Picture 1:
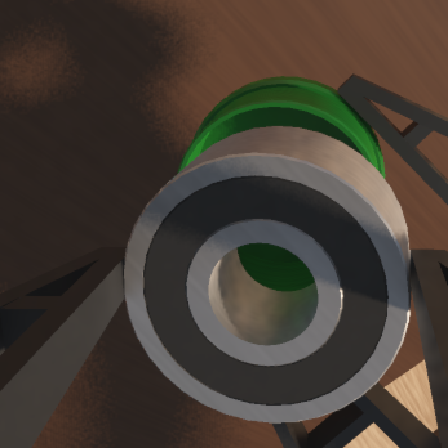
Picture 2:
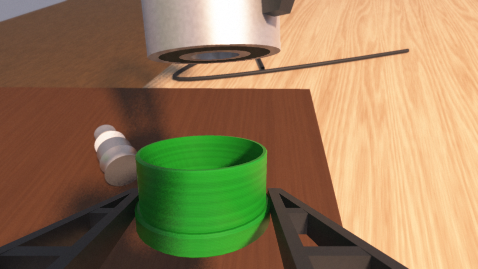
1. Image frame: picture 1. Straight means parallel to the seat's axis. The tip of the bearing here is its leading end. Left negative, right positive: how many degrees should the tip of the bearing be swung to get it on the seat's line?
-4°

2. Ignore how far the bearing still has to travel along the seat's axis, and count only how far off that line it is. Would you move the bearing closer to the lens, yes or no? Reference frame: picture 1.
No

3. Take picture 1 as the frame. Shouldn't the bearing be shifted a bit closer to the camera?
No

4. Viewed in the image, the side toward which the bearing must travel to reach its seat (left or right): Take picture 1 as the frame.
Left

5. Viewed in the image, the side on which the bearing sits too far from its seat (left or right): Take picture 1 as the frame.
Right
